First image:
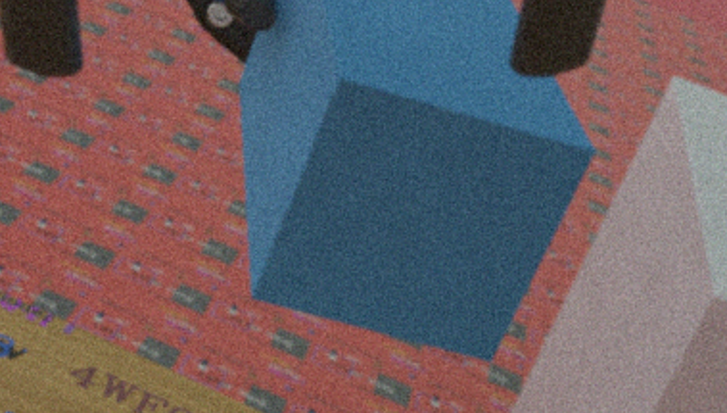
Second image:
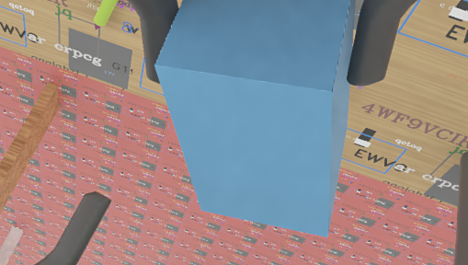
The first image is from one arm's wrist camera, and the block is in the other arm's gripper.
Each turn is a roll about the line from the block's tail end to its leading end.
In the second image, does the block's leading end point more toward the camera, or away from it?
away
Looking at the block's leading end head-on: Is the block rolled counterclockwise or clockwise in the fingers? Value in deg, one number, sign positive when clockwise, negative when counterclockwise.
-16
